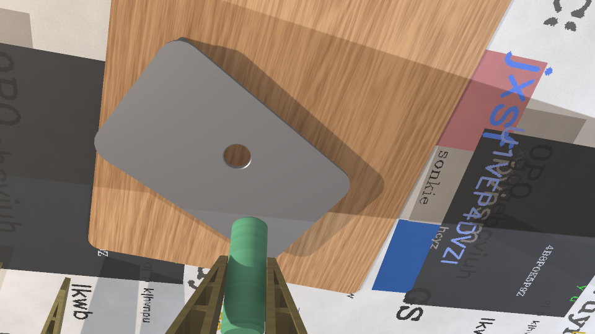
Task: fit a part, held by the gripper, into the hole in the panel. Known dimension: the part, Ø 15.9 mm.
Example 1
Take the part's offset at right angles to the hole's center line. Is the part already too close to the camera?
No
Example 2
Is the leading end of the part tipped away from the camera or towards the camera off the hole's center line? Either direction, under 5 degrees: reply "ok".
Towards
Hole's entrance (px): (237, 157)
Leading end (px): (250, 225)
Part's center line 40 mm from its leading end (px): (243, 313)
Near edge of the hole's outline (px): (238, 144)
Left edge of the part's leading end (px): (235, 224)
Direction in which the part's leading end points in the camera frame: [-0.03, -0.72, 0.69]
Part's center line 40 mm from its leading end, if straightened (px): (246, 292)
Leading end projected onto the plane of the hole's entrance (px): (253, 161)
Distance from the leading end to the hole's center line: 9.9 mm
